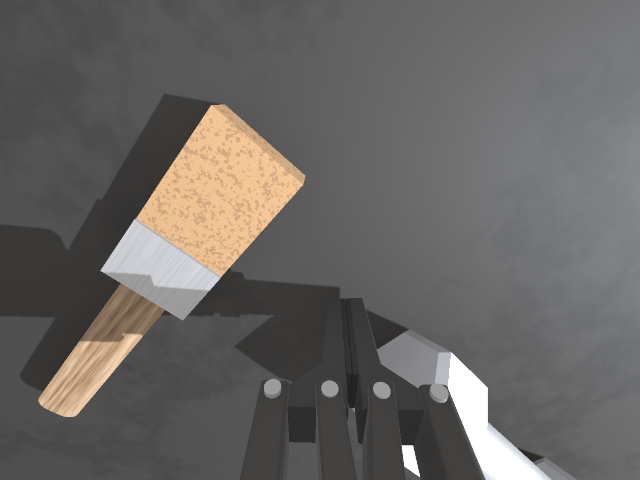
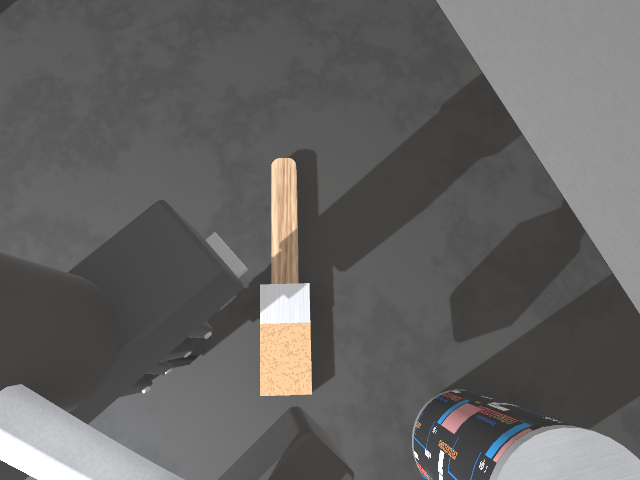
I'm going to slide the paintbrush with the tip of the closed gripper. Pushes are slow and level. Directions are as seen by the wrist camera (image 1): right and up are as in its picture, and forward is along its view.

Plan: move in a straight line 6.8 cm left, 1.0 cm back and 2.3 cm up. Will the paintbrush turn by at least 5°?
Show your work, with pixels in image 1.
The push goes from (344, 313) to (164, 257).
In image 1, it goes mostly left.
The center of mass is at (152, 287).
The push's line passes above the center of mass.
Pushing left, above the center of mass, turns it counterclockwise.
Answer: Yes
